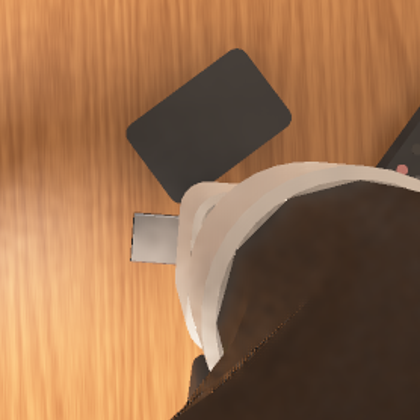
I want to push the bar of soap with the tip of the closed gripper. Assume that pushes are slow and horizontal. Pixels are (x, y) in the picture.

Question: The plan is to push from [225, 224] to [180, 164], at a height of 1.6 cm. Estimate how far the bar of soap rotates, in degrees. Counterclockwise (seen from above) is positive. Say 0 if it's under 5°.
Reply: -23
